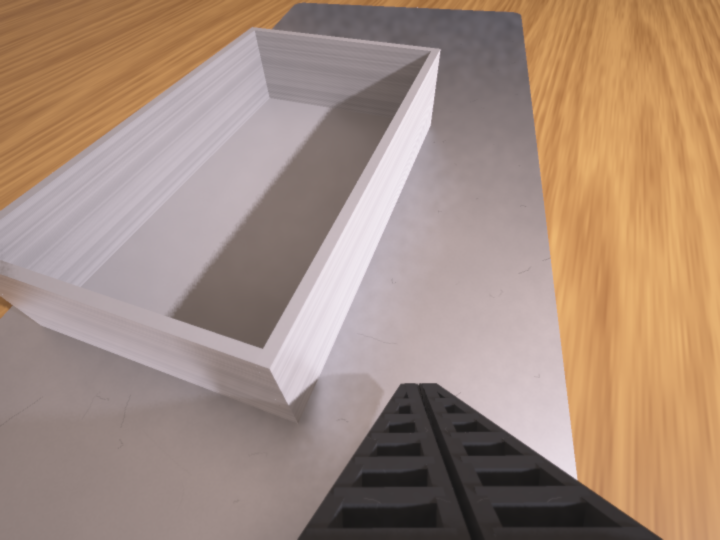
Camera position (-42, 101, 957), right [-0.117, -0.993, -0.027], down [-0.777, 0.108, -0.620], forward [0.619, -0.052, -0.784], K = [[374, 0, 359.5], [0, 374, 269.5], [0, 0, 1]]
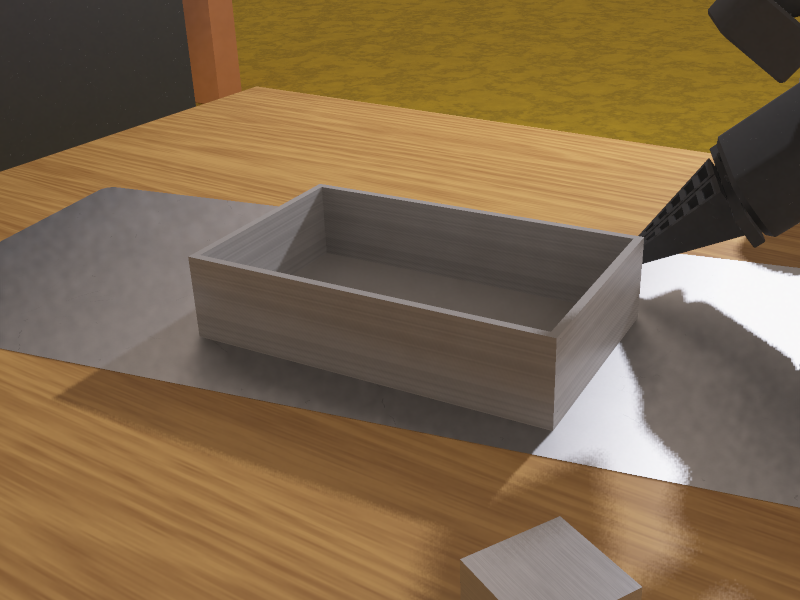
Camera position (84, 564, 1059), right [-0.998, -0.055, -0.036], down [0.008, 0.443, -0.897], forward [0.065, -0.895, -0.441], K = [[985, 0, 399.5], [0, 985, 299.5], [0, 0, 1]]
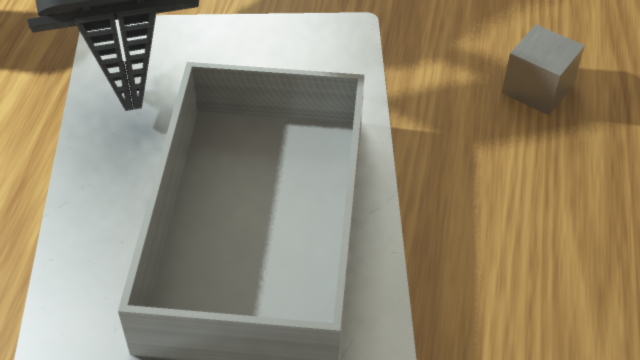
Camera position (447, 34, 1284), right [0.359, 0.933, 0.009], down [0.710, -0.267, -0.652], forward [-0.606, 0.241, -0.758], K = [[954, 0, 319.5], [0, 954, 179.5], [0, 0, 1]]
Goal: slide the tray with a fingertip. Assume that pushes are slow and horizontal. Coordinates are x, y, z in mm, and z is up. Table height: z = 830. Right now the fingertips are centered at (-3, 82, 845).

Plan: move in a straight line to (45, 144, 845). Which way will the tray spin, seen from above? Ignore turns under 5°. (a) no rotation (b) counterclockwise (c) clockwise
c

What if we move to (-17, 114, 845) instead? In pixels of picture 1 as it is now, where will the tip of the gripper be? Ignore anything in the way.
(313, 459)

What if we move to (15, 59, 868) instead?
(493, 291)

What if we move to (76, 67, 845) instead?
(413, 209)

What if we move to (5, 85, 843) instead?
(403, 371)
